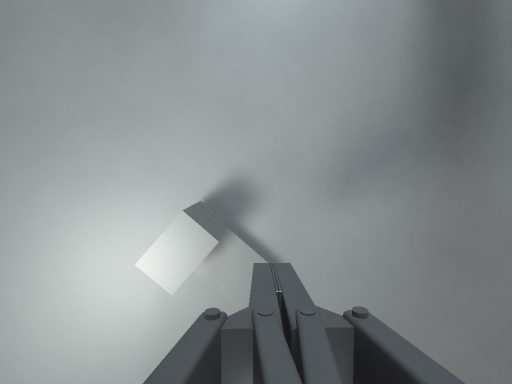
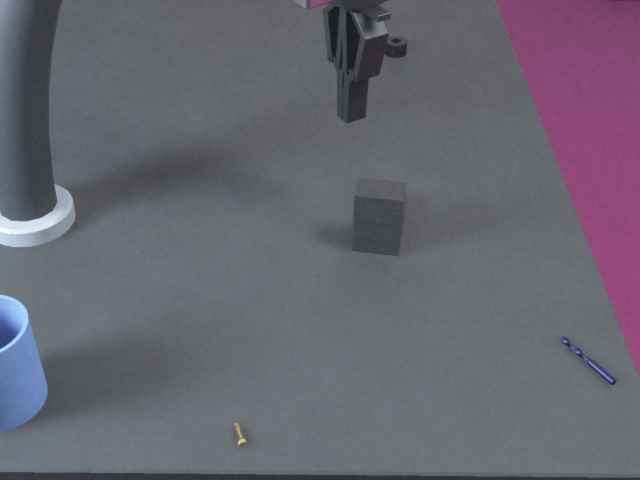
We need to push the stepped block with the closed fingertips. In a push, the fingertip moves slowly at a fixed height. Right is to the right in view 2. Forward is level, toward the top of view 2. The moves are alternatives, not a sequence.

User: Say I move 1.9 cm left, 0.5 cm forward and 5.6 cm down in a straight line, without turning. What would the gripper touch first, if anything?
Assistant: Nothing

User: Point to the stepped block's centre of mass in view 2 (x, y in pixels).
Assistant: [379, 215]

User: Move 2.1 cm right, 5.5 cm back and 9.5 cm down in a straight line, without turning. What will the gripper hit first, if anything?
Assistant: The stepped block

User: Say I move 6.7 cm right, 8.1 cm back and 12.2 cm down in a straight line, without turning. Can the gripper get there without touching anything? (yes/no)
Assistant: no
